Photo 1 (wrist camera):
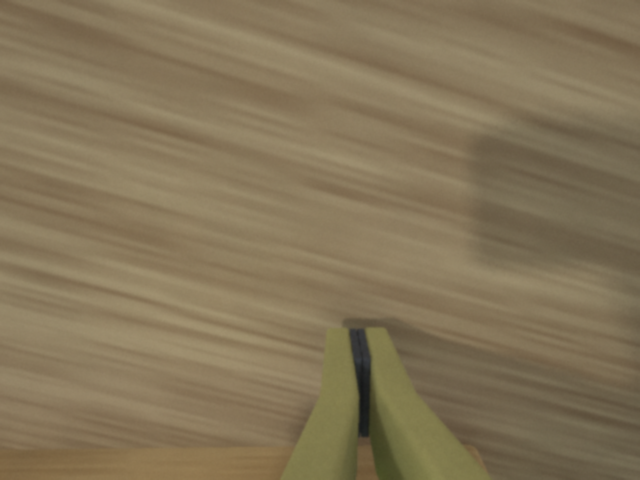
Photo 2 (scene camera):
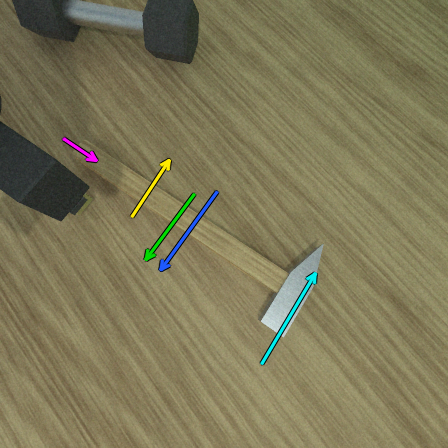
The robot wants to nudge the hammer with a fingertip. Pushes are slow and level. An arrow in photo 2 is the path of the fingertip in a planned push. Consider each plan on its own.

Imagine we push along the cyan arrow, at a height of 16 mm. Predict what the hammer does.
It slides, and turns counterclockwise by about 35° (seen from above).

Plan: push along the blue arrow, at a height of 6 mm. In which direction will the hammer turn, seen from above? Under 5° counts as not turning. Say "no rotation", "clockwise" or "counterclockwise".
counterclockwise

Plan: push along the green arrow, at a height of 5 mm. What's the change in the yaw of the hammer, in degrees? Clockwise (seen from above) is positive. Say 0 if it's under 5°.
-32
